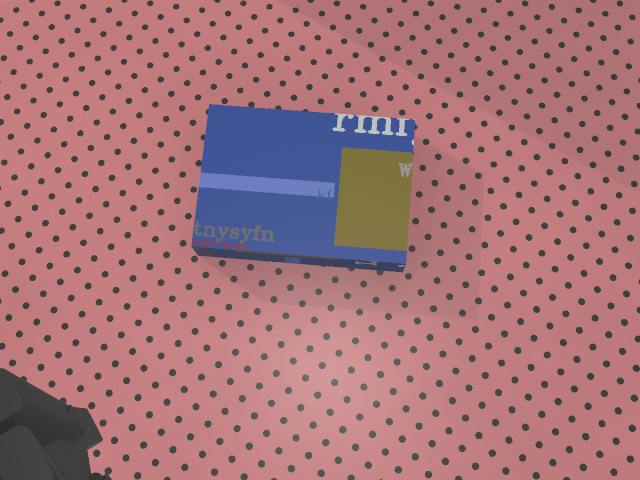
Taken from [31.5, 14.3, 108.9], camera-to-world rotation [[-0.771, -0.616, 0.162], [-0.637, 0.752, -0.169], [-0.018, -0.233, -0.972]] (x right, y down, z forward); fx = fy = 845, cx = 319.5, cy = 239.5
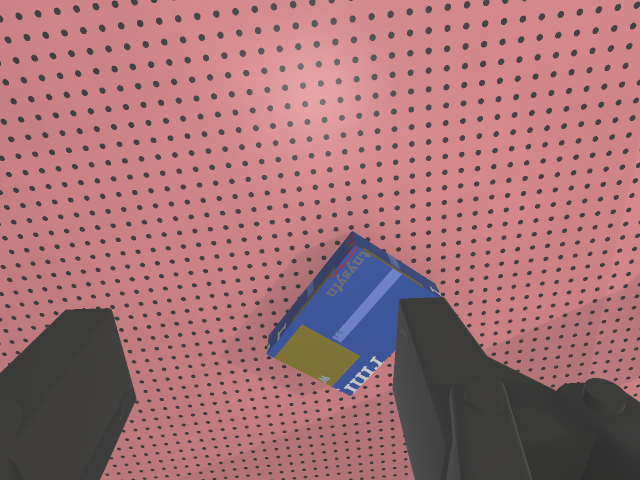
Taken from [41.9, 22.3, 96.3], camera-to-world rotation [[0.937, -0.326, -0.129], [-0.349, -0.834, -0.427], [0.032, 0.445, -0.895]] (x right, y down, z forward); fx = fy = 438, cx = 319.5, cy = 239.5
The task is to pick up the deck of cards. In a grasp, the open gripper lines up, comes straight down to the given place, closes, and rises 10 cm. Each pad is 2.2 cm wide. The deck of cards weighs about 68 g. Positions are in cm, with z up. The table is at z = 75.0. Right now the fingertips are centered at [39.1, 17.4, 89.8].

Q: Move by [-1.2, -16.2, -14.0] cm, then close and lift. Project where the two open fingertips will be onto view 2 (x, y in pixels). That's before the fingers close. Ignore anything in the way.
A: [325, 395] and [405, 392]

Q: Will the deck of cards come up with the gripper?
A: No.

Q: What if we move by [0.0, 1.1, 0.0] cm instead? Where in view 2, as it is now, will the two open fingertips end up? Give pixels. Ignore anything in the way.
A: [91, 312] and [378, 303]

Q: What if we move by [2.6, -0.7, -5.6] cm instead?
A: [282, 220] and [450, 215]
